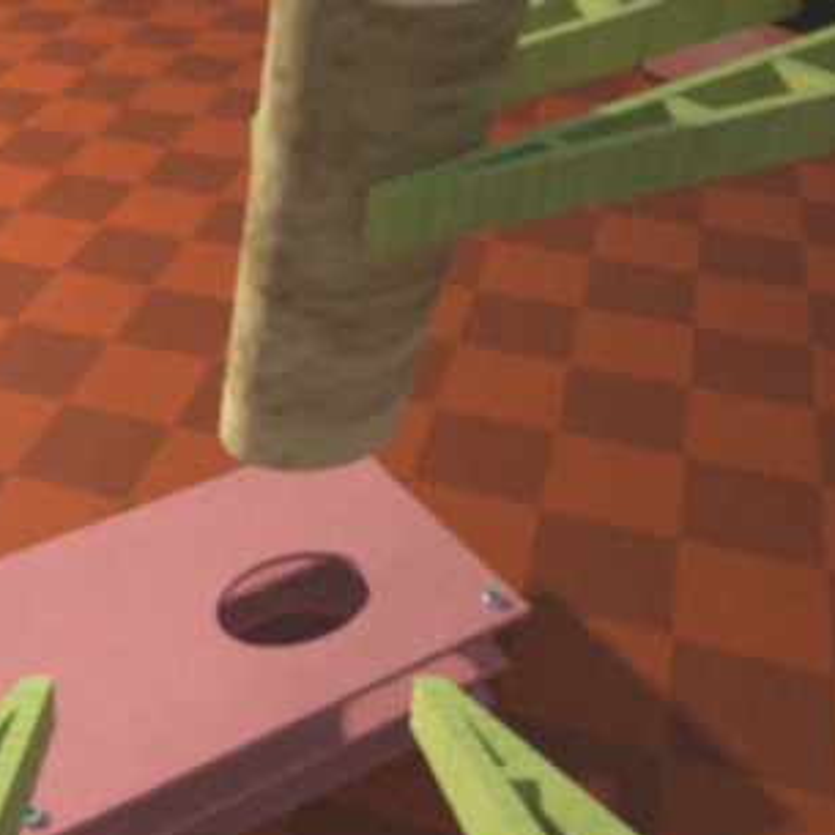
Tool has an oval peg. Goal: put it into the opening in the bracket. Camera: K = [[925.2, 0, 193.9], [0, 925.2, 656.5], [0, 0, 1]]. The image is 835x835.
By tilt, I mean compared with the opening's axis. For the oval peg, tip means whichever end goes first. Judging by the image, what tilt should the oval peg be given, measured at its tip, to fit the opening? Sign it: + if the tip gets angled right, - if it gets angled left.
5°

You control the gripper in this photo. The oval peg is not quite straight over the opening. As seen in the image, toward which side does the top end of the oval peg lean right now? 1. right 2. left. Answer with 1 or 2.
1

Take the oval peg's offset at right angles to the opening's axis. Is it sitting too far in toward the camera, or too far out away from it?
Too far out away from it
